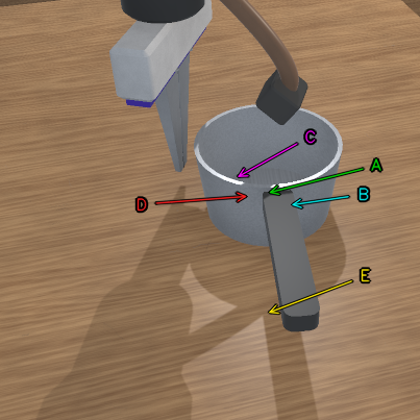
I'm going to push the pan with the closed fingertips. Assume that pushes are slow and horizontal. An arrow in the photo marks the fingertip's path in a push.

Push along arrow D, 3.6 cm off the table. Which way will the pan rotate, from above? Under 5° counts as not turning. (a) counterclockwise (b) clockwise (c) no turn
a
